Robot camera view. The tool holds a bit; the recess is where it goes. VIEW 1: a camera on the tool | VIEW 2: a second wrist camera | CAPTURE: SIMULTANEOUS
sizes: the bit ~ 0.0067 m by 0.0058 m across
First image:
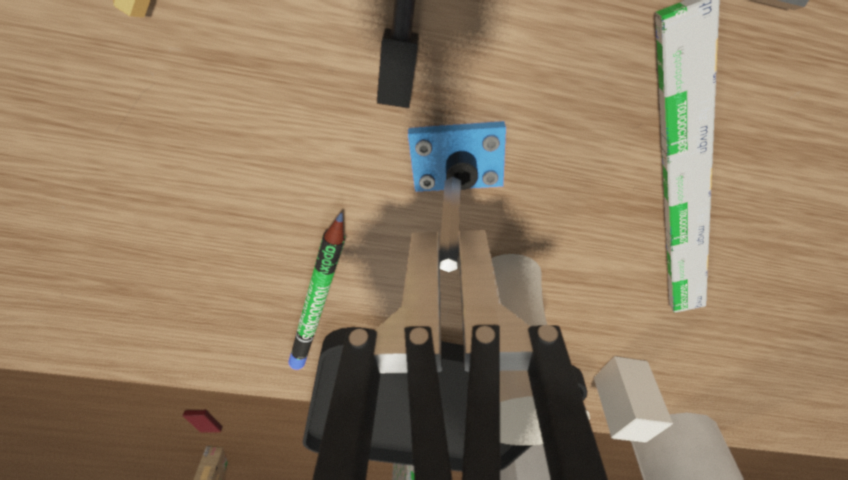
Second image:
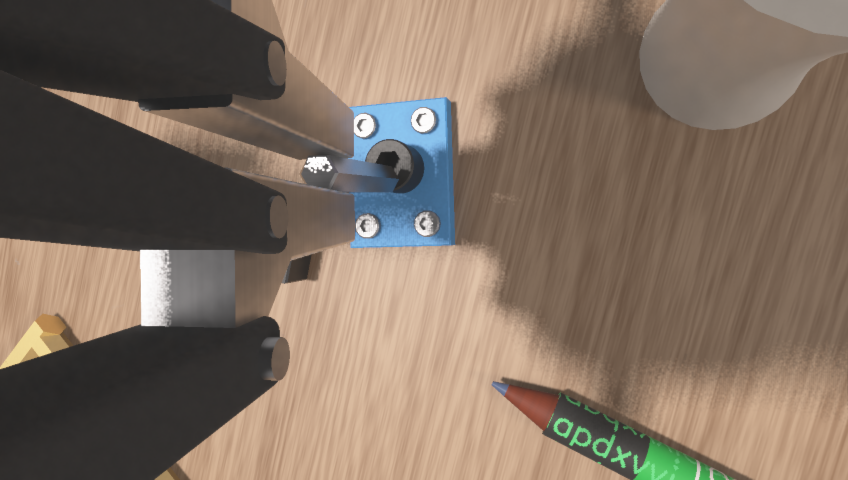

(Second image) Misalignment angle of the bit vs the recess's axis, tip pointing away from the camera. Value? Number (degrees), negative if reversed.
5
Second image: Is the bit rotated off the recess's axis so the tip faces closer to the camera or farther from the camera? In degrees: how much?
5° farther
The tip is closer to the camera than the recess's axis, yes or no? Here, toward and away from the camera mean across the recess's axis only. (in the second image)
Yes
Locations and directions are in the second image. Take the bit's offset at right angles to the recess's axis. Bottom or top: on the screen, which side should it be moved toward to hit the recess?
top
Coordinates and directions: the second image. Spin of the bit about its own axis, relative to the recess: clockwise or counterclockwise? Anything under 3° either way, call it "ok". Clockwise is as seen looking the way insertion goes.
ok
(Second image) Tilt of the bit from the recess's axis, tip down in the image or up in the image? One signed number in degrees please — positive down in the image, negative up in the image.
-2
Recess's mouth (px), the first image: (462, 177)
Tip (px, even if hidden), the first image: (452, 183)
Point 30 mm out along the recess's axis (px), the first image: (466, 230)
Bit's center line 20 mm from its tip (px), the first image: (450, 221)
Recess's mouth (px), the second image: (388, 164)
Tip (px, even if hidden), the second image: (385, 179)
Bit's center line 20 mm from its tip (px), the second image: (357, 176)
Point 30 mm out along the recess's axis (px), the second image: (332, 146)
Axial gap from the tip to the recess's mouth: 3.0 mm
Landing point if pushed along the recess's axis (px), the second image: (389, 180)
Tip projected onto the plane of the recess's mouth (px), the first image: (452, 178)
